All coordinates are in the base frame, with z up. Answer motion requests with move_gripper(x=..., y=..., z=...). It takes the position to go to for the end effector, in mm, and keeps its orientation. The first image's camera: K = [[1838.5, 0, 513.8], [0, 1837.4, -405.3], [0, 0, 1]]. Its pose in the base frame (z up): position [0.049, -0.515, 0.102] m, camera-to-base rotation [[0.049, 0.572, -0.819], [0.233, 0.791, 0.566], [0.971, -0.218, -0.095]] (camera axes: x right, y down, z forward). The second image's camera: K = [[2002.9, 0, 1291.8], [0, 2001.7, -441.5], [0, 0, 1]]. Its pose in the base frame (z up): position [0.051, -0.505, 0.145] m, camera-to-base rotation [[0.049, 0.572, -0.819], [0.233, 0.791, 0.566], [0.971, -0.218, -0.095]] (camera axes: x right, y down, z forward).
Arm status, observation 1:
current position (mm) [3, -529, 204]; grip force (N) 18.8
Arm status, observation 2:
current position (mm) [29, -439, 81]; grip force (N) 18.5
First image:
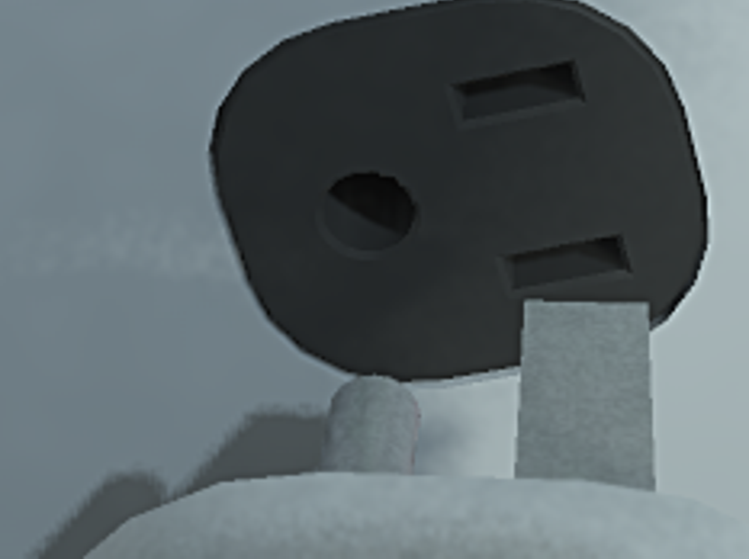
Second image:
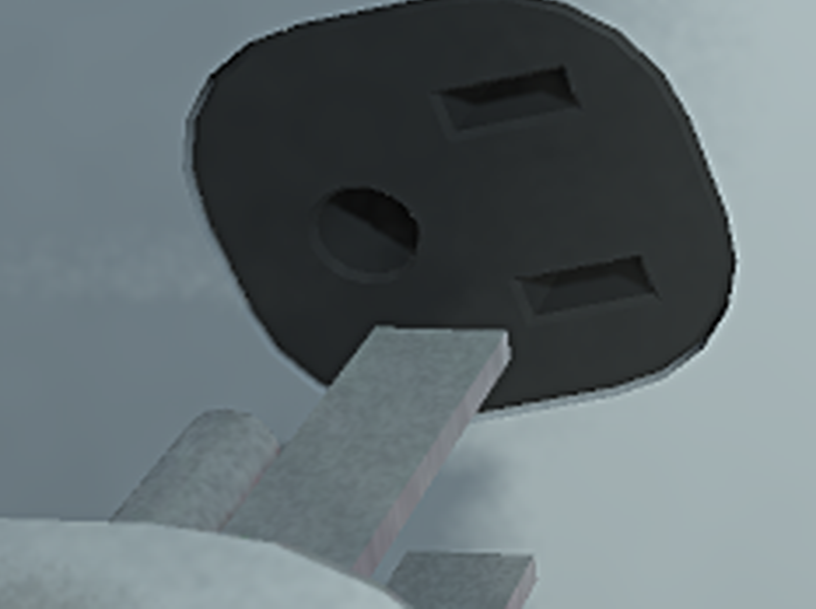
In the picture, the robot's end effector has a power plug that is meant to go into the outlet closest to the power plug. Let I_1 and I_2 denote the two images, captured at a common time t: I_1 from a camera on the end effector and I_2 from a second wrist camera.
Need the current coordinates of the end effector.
[29, -439, 81]

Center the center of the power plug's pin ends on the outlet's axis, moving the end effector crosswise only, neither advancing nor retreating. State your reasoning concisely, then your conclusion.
Now at [29, -439, 81]
Move by [0, -1, -2]
x: 29 + 0 = 29
y: -439 - 1 = -440
z: 81 - 2 = 79
=> move_gripper(x=29, y=-440, z=79)
